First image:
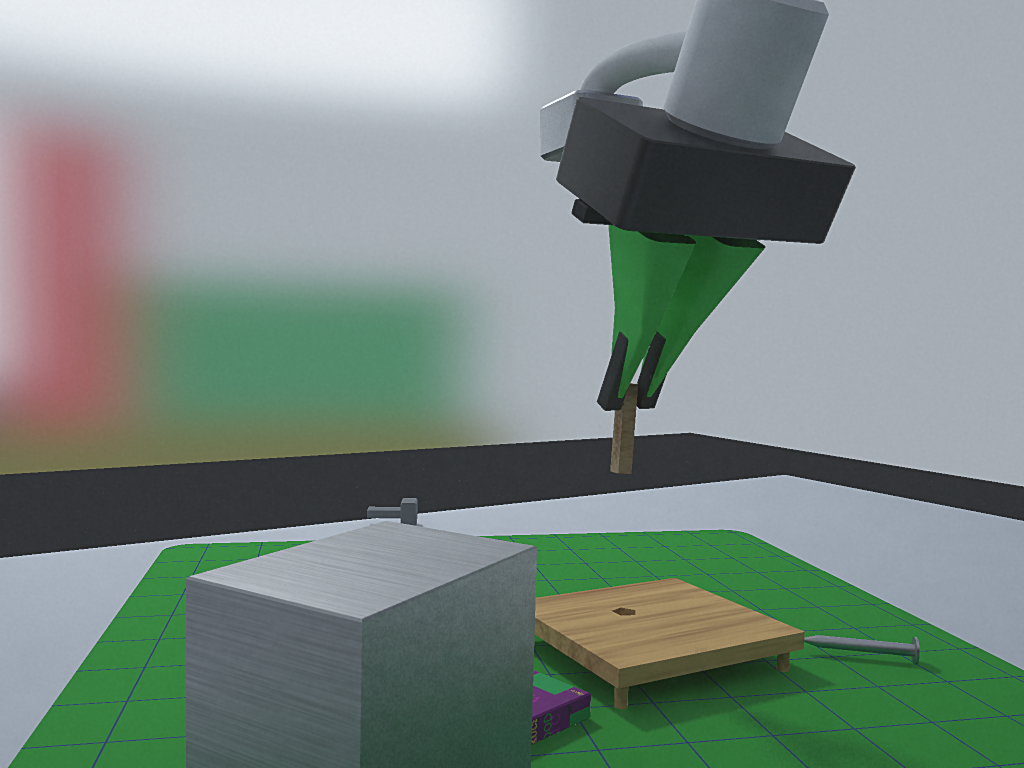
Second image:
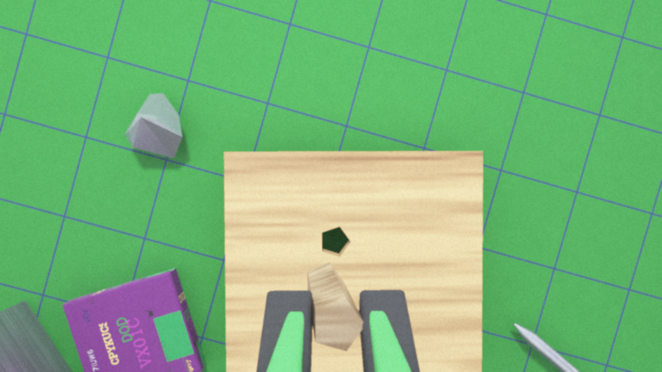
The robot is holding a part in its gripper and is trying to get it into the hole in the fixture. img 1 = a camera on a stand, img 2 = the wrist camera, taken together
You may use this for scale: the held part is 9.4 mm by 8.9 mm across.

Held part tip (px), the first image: (621,472)
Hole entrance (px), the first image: (624,611)
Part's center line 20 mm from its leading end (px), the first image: (625,425)
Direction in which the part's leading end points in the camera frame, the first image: [-0.07, 1.00, 0.05]
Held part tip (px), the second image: (323,281)
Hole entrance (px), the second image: (334,241)
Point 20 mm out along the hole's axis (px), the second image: (337,250)
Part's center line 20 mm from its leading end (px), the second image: (329,301)
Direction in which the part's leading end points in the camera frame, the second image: [-0.08, -0.03, 1.00]
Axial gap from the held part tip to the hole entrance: 61.5 mm
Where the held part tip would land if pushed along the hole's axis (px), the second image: (320,245)
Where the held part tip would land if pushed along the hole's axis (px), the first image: (616,614)
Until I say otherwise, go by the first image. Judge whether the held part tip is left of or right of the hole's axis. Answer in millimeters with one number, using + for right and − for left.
-3.3
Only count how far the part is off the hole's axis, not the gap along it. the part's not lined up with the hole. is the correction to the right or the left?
to the right
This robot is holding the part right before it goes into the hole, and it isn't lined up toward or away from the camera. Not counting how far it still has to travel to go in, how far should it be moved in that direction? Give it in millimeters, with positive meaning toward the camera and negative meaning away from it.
-4.2 mm
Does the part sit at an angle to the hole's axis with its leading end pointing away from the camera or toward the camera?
Toward
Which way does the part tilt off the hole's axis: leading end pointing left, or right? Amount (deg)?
Left, 2 deg
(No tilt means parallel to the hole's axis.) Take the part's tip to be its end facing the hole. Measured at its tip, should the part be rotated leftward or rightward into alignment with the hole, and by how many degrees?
Rightward, 2°
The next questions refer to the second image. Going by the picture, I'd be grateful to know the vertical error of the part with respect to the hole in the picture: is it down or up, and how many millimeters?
Down, 1.4 mm
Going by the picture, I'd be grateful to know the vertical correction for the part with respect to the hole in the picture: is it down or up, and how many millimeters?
Up, 1.4 mm
